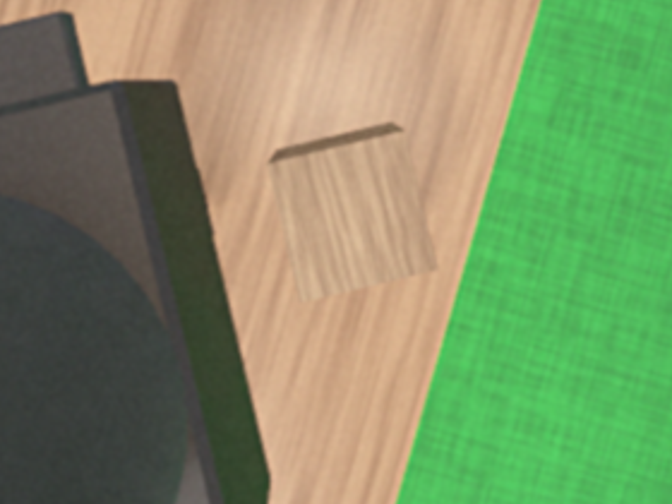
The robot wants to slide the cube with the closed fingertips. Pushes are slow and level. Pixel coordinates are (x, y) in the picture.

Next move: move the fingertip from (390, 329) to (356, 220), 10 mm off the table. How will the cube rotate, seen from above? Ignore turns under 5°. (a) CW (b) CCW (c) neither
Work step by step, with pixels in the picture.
In the picture, it goes mostly up.
The center of mass is at (350, 203). Projected to the push's height, it's at (349, 199).
The push's line passes through the center of mass.
Pushing up, through the center of mass, slides it with almost no turn.
Answer: c
